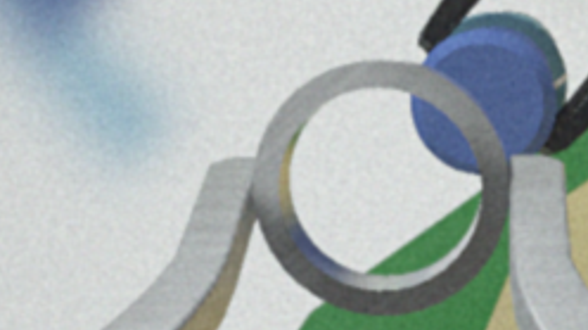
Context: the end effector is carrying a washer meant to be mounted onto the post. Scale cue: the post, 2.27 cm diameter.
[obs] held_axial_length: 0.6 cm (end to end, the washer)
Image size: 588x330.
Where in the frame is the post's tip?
x=482, y=104
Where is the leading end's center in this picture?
x=384, y=182
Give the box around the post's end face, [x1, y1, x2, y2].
[421, 43, 543, 165]
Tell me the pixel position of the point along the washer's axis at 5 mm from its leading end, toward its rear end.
x=379, y=189
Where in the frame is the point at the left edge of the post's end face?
x=421, y=104
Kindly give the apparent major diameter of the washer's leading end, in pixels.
245 px
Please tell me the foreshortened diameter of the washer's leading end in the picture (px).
239 px
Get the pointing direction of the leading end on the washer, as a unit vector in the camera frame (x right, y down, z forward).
[0.00, -0.21, 0.98]
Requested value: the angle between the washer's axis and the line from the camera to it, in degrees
12.4 deg
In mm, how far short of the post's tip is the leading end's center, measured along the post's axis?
Unclear from nearly end-on: roughly 24 to 39 mm. A look from the side would help.
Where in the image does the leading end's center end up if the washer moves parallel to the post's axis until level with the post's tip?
x=418, y=145
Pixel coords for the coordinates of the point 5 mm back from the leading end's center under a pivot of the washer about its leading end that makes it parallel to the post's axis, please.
x=377, y=190
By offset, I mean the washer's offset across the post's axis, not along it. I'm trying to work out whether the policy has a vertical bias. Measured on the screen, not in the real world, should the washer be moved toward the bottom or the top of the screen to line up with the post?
Top
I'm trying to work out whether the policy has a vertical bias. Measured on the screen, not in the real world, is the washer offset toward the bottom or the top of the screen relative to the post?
Bottom
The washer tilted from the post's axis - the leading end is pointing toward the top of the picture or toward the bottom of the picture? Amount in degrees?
down, 0.6 deg
